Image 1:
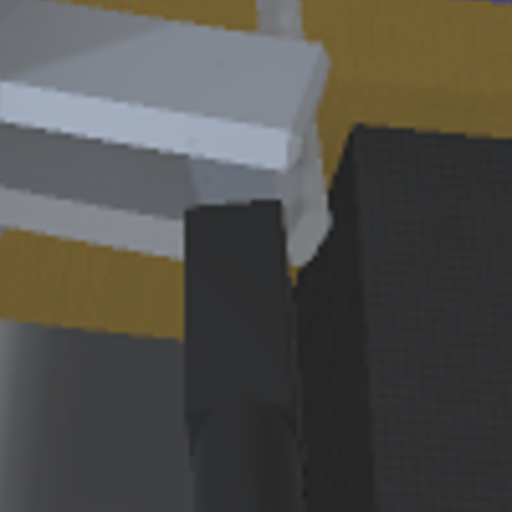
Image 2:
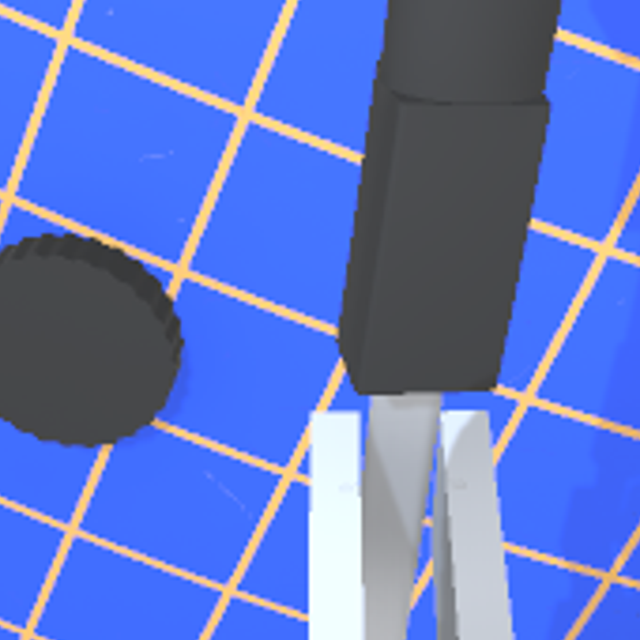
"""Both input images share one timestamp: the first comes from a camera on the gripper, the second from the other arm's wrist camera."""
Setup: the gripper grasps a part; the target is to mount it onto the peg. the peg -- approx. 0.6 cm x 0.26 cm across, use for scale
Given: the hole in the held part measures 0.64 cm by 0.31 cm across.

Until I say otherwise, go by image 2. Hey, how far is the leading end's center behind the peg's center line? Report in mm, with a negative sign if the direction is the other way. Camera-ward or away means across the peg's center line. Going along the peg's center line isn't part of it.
-6

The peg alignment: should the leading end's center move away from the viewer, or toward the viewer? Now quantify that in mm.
6 mm away

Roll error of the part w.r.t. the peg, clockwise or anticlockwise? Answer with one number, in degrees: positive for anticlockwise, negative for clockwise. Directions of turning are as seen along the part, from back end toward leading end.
29

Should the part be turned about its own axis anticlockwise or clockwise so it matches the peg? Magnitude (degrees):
29° clockwise
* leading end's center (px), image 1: (239, 254)
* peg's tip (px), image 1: (306, 238)
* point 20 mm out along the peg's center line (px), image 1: (325, 392)
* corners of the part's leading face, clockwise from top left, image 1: (183, 205), (281, 195), (293, 301), (198, 310)
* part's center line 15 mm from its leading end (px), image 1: (244, 375)
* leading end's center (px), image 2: (414, 367)
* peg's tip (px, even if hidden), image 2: (411, 361)
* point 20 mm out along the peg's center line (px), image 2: (438, 145)
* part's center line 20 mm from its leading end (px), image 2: (453, 140)
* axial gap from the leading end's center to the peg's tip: 3 mm
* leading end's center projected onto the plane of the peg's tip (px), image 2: (410, 400)
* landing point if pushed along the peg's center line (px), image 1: (237, 231)
